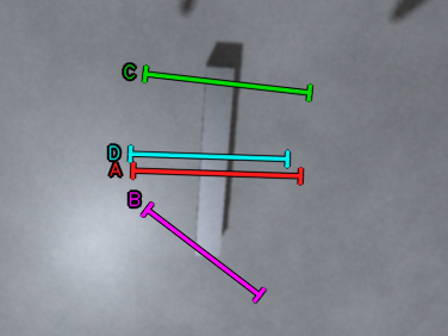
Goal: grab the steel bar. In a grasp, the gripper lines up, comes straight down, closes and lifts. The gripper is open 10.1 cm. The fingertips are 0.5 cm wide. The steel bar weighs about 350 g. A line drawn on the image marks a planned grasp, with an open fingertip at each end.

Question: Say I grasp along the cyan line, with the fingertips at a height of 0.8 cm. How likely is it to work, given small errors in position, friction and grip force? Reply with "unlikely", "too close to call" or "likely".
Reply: likely
